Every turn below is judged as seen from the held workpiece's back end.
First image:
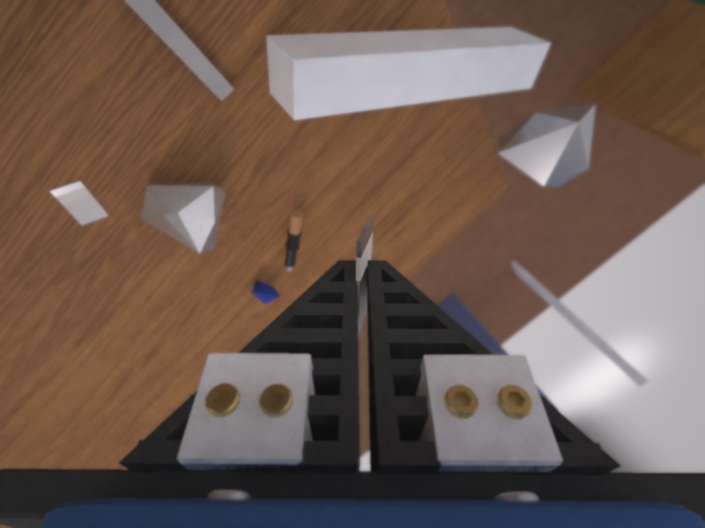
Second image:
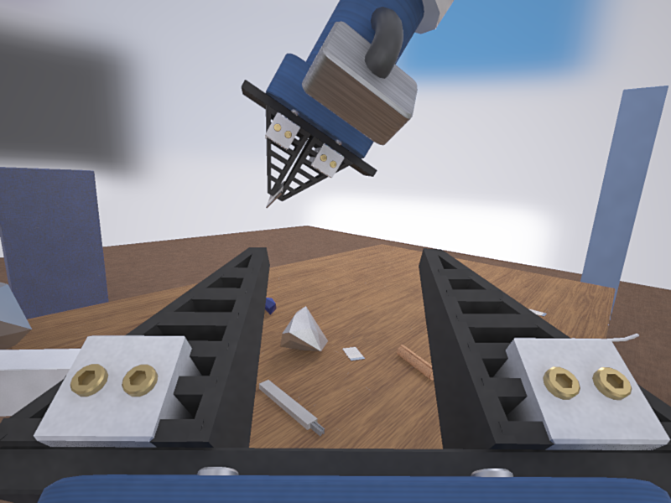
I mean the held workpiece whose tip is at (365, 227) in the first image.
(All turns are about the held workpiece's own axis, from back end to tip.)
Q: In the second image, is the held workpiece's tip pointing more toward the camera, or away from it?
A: Toward

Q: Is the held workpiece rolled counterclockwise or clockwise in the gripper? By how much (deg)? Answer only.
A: 12° counterclockwise
